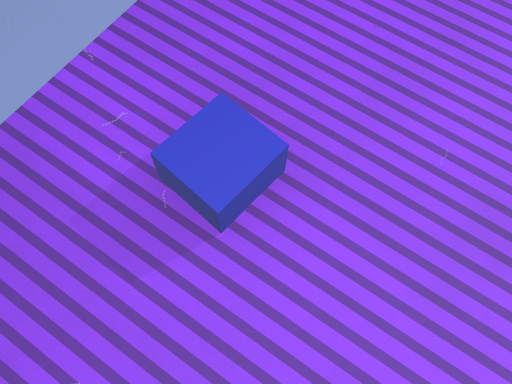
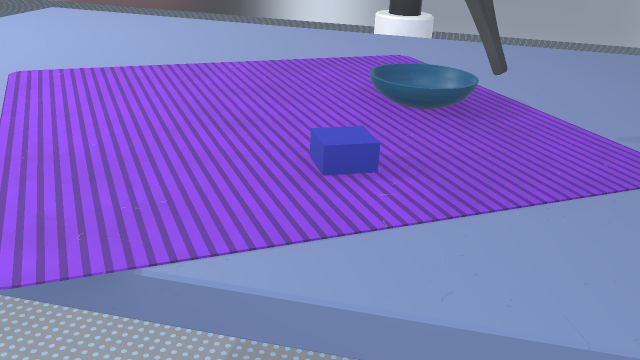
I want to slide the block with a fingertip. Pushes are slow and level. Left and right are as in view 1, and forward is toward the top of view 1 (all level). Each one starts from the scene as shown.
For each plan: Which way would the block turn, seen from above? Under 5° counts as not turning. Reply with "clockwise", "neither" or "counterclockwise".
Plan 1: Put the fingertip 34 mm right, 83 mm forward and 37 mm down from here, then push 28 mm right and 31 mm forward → counterclockwise
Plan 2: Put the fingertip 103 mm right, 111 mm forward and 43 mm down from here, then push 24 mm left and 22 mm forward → counterclockwise
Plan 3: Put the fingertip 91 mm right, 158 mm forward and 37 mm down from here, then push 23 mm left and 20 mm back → neither
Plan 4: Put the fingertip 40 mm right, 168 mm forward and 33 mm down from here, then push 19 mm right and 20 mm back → clockwise
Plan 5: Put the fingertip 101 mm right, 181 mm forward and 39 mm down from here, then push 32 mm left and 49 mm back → clockwise
